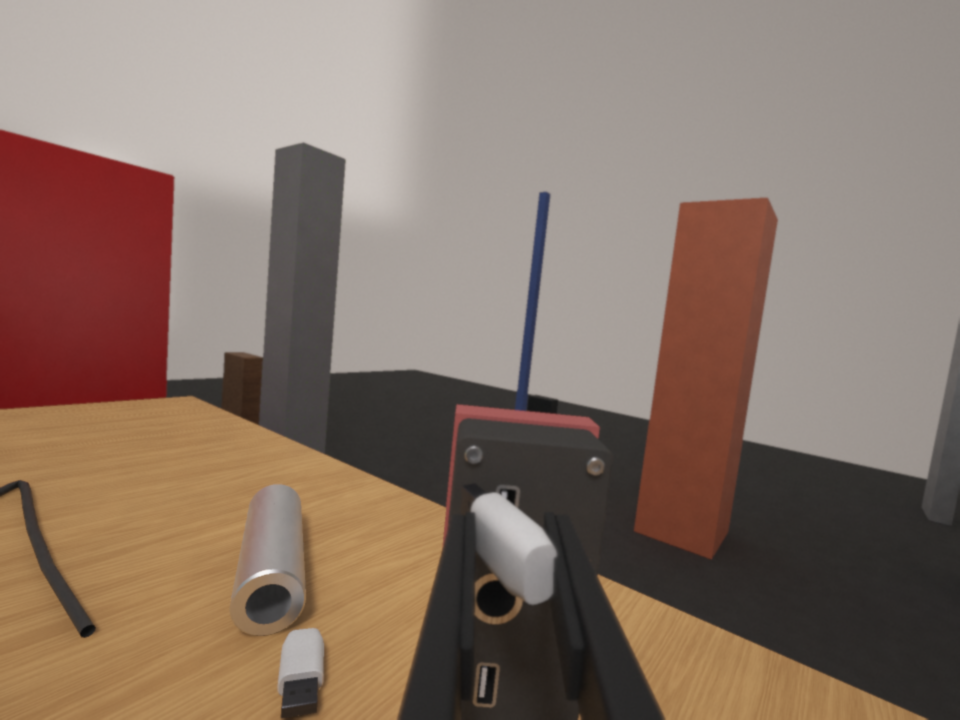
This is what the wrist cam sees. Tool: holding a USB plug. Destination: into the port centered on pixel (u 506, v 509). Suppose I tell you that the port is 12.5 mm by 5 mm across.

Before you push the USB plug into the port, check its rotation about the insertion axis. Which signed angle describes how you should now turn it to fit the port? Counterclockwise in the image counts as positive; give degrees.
-6°
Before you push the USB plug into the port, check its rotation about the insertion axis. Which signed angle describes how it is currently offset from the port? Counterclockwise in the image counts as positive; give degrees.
+6°
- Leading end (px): [468, 504]
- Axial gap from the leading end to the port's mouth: 4.3 mm
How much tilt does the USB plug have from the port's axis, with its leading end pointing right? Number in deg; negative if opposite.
-24
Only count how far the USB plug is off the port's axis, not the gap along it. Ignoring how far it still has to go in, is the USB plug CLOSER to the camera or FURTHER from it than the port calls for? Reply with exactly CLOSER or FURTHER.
CLOSER
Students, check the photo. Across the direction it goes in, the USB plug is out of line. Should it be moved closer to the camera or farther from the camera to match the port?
Farther
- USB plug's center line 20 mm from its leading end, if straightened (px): [467, 537]
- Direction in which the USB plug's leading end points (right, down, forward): [-0.44, -0.13, 0.89]
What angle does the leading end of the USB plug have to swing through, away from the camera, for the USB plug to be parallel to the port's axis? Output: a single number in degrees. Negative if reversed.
5
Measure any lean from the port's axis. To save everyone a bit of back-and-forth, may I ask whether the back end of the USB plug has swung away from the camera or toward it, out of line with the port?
Away
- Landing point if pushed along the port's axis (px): [468, 498]
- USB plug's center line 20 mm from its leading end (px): [501, 536]
